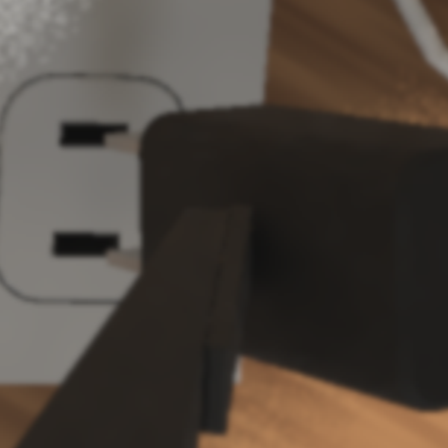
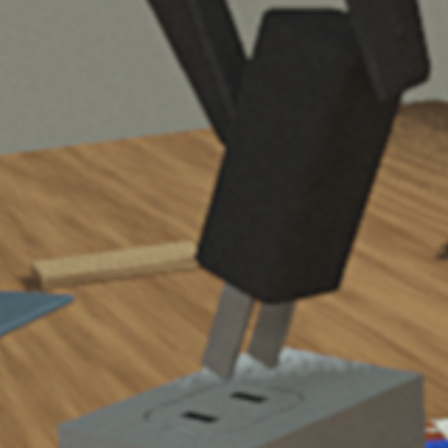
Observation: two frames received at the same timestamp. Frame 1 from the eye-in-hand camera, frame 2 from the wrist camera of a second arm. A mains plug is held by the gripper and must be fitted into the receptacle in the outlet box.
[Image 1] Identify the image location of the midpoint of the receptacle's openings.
[89, 190]
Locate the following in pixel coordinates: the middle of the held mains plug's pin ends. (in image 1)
[129, 196]
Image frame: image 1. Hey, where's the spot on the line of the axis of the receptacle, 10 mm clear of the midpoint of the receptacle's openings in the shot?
[104, 213]
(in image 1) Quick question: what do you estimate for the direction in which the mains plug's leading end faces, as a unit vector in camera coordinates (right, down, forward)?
[-0.55, -0.04, 0.83]
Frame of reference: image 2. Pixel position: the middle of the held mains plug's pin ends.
[238, 367]
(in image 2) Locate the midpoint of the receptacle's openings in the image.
[224, 407]
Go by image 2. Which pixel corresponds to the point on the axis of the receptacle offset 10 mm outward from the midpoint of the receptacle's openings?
[220, 353]
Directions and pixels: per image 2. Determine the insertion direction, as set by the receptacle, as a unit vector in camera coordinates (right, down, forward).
[0.07, 0.93, 0.36]
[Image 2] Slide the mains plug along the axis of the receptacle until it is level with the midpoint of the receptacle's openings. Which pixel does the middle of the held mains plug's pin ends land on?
[241, 408]
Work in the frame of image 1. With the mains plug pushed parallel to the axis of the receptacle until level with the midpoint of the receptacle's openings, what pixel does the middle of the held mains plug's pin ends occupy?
[117, 180]
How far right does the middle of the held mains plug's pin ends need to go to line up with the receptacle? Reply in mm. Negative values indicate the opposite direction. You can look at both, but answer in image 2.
-3.0
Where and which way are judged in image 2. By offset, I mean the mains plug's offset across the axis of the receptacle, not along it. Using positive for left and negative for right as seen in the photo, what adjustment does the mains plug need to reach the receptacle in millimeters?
+3.0 mm
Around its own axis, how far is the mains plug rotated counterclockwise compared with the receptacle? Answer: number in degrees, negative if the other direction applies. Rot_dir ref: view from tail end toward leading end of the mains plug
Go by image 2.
+3
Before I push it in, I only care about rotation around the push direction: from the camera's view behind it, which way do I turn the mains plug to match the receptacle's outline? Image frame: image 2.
Clockwise
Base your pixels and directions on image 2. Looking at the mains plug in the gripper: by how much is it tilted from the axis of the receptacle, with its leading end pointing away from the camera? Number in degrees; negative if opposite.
+8
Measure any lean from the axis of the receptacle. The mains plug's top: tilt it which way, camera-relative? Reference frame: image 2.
Away from the camera.
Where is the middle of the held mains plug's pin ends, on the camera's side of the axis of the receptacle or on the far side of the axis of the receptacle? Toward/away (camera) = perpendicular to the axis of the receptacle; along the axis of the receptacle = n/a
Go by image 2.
camera's side
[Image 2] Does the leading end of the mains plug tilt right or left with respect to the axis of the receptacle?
left
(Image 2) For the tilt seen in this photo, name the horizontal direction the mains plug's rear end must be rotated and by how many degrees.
Left, 20°
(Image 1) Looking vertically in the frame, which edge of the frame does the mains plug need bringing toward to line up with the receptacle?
The bottom edge
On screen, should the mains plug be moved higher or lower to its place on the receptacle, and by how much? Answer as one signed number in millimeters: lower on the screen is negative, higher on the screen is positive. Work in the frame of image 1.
-1.0 mm
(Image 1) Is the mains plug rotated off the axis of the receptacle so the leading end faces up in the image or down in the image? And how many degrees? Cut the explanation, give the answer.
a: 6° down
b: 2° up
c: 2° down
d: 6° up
a
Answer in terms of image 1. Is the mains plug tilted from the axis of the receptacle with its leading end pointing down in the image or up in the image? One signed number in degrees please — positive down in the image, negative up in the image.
+6
